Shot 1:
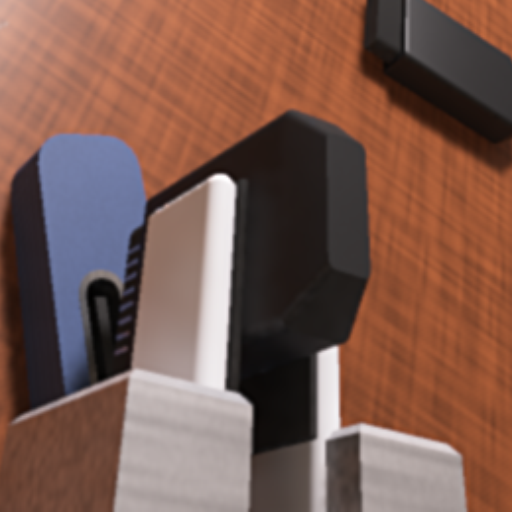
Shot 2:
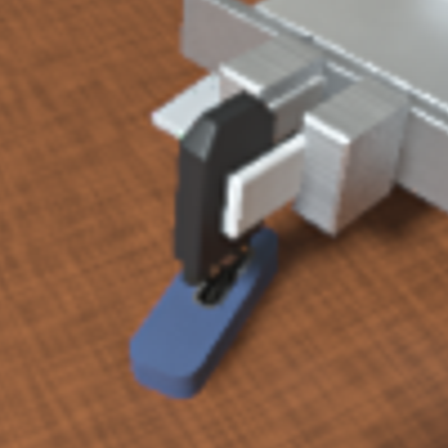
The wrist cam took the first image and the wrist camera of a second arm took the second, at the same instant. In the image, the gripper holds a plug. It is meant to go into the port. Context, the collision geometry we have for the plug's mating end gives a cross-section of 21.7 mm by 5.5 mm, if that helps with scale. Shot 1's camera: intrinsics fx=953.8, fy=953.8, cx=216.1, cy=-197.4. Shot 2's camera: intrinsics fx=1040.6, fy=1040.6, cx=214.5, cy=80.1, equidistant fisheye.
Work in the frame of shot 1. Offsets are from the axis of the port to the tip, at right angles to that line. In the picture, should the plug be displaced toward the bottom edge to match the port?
Yes
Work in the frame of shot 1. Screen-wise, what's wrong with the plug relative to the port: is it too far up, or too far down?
It's too far up on the screen.
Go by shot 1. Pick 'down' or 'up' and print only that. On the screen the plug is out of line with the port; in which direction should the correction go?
down
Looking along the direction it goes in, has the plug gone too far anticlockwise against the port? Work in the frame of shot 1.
No
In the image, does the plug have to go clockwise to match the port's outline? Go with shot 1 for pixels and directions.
No.
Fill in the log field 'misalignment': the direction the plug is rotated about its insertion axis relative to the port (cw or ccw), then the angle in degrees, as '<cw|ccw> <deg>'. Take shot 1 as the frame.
cw 16
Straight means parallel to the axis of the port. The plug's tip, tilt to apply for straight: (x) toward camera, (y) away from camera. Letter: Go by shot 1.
x
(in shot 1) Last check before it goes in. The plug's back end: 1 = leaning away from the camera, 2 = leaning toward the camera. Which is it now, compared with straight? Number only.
2
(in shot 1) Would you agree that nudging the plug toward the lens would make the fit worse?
No
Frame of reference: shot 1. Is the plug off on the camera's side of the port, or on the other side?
the other side
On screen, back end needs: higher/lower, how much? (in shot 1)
Higher, 5°
